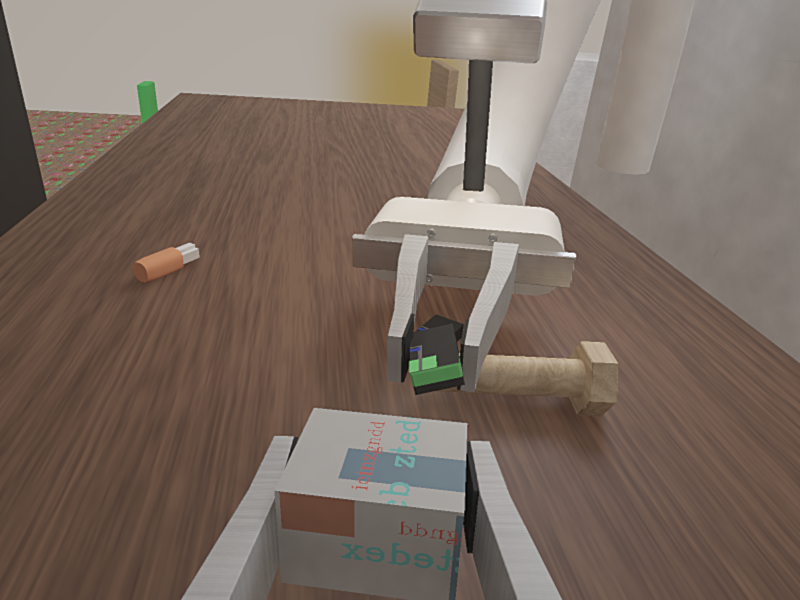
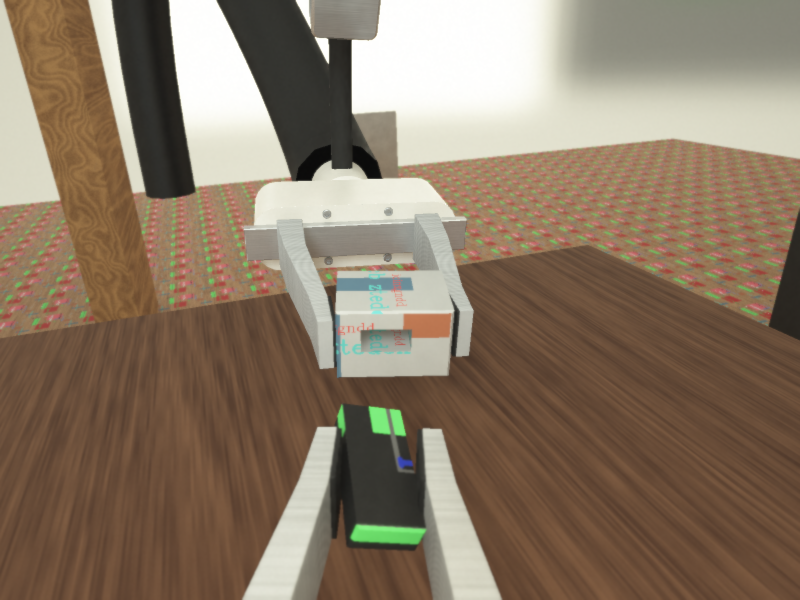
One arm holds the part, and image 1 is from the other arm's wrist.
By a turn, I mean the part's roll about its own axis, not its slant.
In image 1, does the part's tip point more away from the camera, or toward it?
Toward
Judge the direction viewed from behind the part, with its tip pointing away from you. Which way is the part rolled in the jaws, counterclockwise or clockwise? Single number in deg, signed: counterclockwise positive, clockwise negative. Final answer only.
-17
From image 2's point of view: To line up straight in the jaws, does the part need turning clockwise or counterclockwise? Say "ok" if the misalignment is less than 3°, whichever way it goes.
Counterclockwise
